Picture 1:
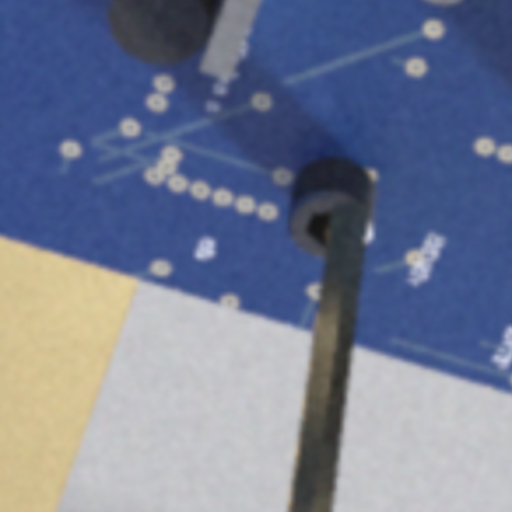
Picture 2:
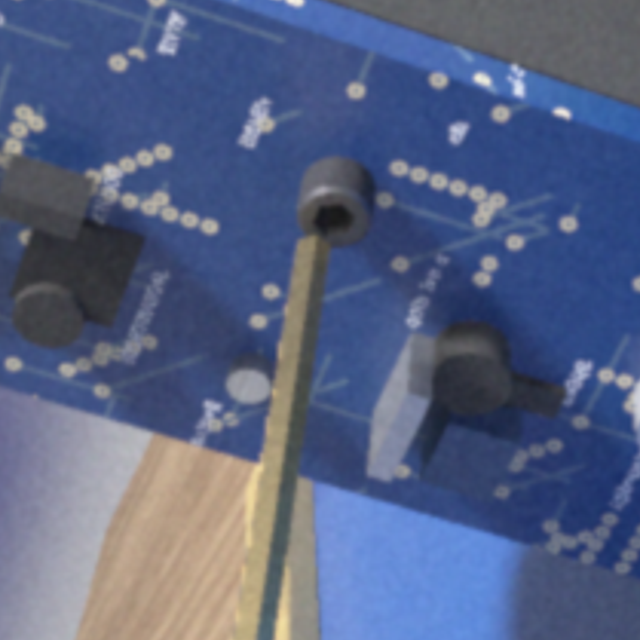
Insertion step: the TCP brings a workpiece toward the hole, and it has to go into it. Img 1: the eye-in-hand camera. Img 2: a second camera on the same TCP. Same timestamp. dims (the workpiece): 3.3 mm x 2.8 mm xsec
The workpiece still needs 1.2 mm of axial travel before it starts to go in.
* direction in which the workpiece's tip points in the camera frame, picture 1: [0.02, -0.52, 0.85]
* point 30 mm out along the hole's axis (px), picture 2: (300, 456)
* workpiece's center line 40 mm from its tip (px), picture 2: (261, 588)

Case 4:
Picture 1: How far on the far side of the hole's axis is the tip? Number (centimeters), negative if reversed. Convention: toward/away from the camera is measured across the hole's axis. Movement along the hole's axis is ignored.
-0.24

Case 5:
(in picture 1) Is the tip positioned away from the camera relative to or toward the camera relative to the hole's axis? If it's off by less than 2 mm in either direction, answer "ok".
toward
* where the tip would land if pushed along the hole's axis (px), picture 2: (314, 240)
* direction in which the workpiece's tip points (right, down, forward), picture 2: [0.02, -0.52, 0.85]
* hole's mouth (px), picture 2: (334, 220)
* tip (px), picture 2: (313, 248)
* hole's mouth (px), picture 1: (329, 228)

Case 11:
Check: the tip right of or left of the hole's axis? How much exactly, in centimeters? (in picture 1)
right, 0.15 cm

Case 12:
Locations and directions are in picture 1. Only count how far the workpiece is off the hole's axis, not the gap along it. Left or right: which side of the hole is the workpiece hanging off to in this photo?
right
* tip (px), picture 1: (350, 215)
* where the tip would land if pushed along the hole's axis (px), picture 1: (351, 206)

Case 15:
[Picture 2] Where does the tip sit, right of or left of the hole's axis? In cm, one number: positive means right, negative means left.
-0.14

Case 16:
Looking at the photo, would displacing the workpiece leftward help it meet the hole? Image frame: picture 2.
No
